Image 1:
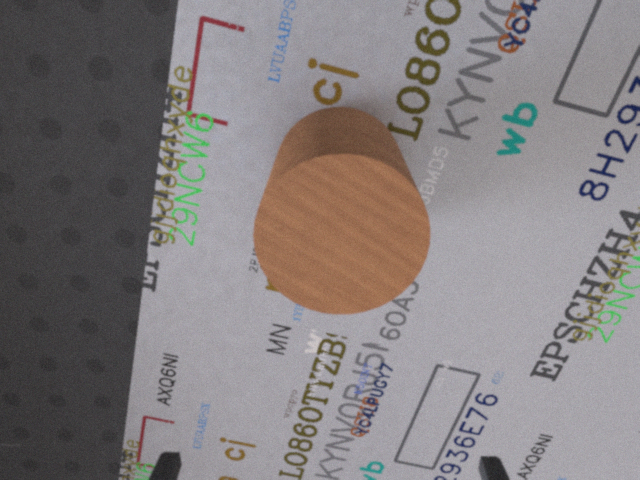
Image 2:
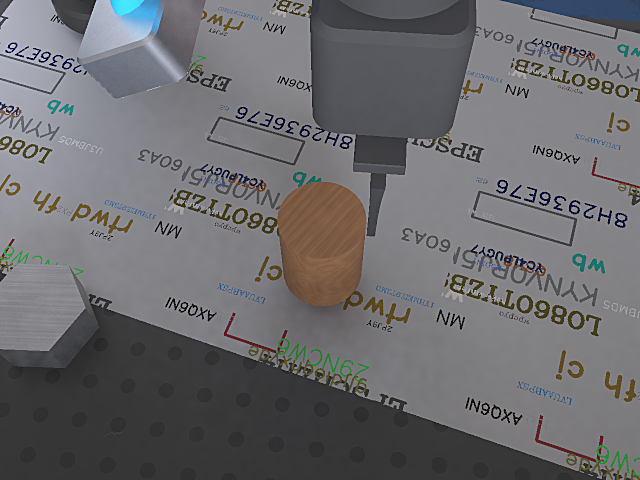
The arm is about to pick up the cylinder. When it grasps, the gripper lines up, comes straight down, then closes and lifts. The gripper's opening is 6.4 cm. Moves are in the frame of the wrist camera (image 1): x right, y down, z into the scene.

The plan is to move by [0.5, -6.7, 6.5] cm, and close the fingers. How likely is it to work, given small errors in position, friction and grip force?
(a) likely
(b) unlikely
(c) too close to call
a
